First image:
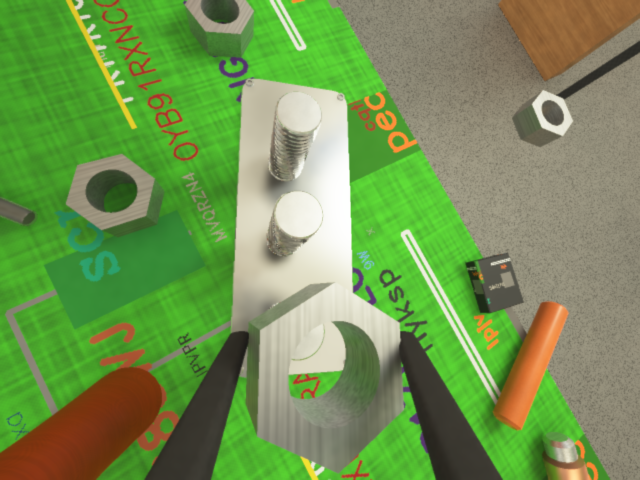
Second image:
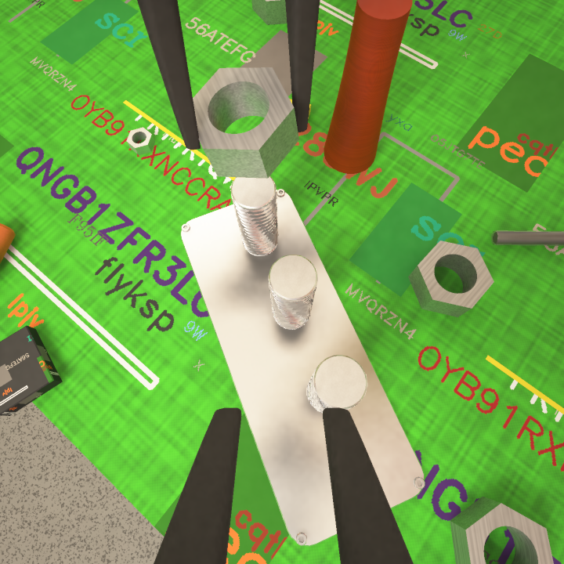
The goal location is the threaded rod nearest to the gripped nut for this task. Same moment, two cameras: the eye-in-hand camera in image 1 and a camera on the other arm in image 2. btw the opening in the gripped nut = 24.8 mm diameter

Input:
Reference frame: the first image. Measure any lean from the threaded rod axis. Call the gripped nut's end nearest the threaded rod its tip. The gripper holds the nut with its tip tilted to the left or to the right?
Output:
The tip is tilted to the left.
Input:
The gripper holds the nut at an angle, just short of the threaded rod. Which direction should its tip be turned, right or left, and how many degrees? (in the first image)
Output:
Right, 7.6 degrees
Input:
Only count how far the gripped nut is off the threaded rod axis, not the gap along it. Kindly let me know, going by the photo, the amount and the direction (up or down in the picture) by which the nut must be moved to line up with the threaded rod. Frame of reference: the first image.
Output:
Up, 3 mm
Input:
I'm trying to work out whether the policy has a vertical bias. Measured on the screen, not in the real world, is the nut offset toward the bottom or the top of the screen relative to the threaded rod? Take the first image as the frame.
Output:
Bottom
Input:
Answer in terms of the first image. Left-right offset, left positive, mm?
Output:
2 mm
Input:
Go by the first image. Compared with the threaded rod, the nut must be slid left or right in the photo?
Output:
Right
